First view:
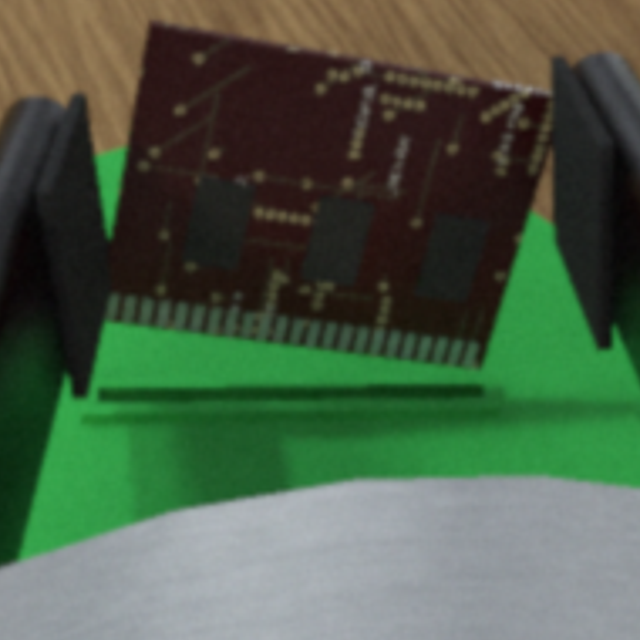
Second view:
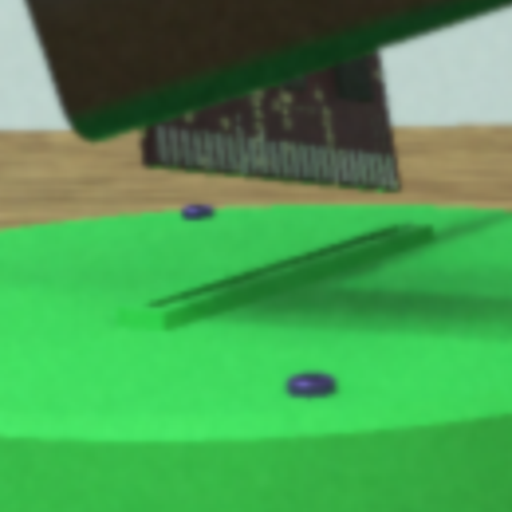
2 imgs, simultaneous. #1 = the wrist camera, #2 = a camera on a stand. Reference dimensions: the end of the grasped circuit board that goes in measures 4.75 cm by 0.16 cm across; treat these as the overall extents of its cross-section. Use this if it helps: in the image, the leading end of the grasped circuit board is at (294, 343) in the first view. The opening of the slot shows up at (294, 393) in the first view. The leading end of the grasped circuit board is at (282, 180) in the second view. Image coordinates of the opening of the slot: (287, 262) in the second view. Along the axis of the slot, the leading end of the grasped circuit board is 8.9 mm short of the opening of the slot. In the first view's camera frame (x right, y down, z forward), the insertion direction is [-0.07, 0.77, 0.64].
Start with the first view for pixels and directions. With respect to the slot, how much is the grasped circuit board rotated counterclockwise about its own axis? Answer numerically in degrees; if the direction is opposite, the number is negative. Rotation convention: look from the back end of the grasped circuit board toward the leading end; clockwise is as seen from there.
2
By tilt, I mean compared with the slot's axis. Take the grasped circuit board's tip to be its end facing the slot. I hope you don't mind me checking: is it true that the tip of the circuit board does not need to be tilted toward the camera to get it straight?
Yes
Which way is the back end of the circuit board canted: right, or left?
It's canted right.
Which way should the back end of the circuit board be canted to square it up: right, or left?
It should be canted left.
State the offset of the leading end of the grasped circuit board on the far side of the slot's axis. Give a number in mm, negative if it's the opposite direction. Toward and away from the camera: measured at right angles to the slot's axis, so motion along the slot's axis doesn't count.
0
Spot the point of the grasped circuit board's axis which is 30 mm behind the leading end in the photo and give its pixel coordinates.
(348, 122)
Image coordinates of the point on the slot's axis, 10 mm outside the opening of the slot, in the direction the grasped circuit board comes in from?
(294, 337)
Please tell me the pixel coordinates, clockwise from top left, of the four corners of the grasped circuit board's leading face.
(100, 314), (475, 363), (477, 370), (99, 322)
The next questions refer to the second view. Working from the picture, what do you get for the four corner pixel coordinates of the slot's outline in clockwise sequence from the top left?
(140, 305), (395, 225), (413, 226), (160, 307)
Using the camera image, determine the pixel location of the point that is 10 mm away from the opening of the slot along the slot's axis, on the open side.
(282, 170)
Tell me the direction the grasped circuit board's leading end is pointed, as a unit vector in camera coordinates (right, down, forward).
[0.12, 0.95, -0.30]
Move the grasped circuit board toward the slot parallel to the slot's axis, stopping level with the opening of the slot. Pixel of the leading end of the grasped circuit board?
(286, 262)
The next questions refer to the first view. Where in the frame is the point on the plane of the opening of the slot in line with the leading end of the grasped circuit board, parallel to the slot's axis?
(293, 392)
